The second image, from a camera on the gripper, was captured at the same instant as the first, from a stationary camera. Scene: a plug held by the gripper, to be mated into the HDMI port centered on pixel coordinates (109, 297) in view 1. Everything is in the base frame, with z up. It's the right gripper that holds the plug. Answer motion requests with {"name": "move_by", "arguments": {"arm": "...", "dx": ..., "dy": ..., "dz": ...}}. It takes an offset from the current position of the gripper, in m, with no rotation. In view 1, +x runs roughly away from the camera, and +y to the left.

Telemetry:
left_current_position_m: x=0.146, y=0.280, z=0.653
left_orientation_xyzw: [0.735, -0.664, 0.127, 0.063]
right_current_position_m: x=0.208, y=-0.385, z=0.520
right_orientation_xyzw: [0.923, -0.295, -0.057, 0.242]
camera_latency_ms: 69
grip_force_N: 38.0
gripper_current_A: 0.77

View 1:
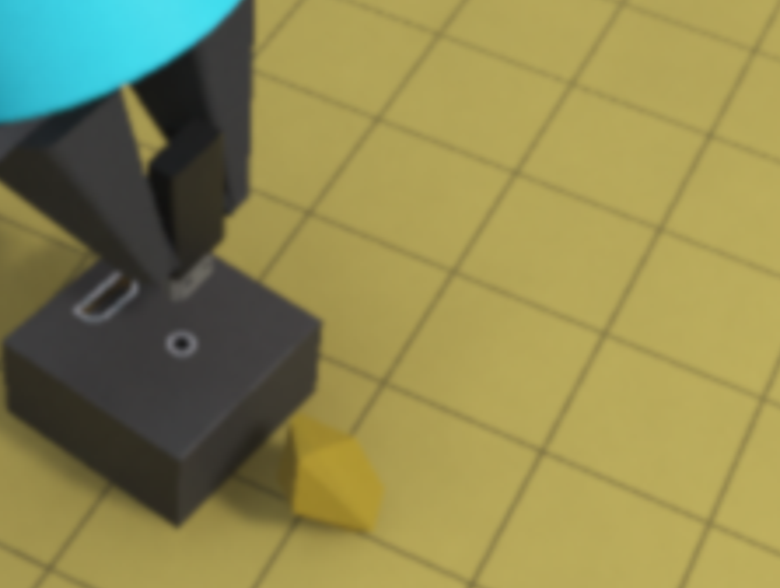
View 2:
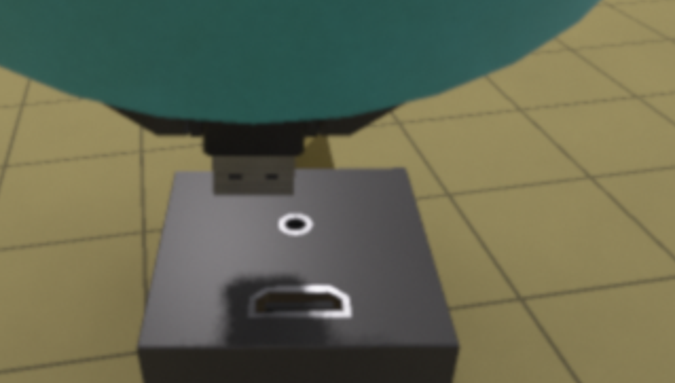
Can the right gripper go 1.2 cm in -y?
{"name": "move_by", "arguments": {"arm": "right", "dx": 0.000, "dy": -0.012, "dz": 0.000}}
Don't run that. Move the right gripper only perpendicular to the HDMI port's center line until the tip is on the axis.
{"name": "move_by", "arguments": {"arm": "right", "dx": 0.004, "dy": 0.018, "dz": 0.000}}
